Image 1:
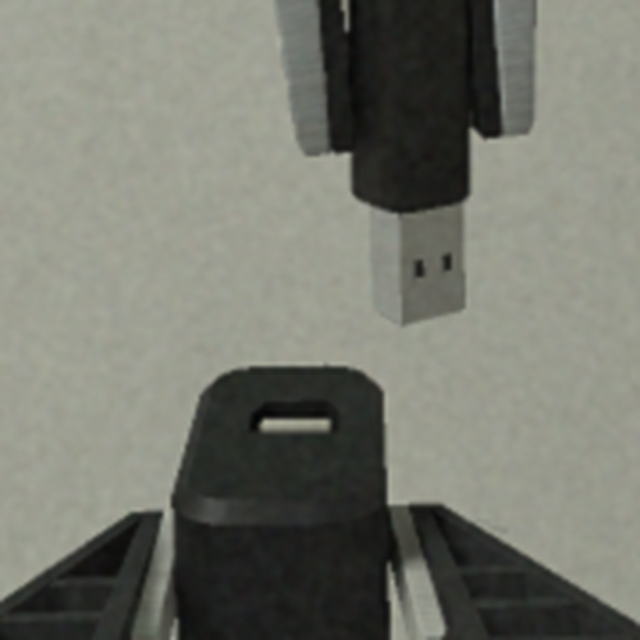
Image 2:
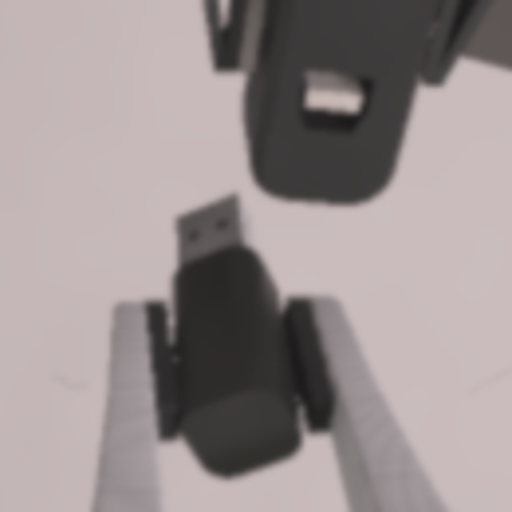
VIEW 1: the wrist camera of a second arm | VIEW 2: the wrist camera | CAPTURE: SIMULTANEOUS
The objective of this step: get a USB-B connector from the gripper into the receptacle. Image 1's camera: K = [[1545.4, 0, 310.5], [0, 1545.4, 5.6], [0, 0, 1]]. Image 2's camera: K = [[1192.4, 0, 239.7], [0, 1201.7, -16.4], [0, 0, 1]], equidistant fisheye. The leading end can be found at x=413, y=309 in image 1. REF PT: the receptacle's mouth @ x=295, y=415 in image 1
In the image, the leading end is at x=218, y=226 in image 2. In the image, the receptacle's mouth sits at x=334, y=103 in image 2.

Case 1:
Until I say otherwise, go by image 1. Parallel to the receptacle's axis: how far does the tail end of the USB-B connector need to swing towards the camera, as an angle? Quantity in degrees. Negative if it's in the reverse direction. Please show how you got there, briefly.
If it were straight, the USB-B connector would be seen about 72° from end-on
It's seen about 70° from end-on
Its tail end leans 72 - 70 = 2° nearer to the camera, so its leading end points further from the camera
=> -2
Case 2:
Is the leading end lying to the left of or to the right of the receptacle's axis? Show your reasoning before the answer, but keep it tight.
Leading end at x=413, y=309, receptacle at x=295, y=415
Gap along the axis ≈ 5.3 mm
Pushed straight in, it lands at x=414, y=358
Its miss has a component of 120.4 px to the right
Scale that way ≈ 10.04 px/mm
Offset = 120.4 / 10.04 = 12.0 mm
=> Right
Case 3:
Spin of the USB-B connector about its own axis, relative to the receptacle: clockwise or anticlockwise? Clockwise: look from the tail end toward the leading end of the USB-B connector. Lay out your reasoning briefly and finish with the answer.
Across its leading end, its midline runs from x=381, y=317 to x=444, y=301
Matched to the receptacle, that would run from x=375, y=310 to x=452, y=308
So it's rolled about 33° anticlockwise
=> Anticlockwise
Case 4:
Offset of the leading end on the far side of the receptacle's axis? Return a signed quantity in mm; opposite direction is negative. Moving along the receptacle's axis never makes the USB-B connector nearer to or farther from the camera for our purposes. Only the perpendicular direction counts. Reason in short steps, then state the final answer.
Image 1: leading end at x=413, y=309, receptacle at x=295, y=415
Image 2: leading end at x=218, y=226, receptacle at x=334, y=103
Let g be the gap along the axis, d the offset away from image 1's camera, and s the offset to the right in image 1
s ≈ 12.0 mm
In image 1 it looks 10.3 mm out along the axis: 0.93 g + 0.36 d - 0.02 s = 10.3
In image 2 it looks 10.4 mm out along the axis: 0.51 g + 0.78 d - 0.36 s = 10.4
Solving: g = 5.4 mm, d = 15.3 mm
=> 15.3
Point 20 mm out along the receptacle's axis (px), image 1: x=289, y=209
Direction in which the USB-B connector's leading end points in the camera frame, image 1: [0.03, 0.99, 0.15]
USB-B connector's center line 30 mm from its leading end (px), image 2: x=237, y=392
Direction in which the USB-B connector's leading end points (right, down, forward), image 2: [-0.08, -0.37, 0.93]
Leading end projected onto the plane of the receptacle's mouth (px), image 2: x=216, y=201
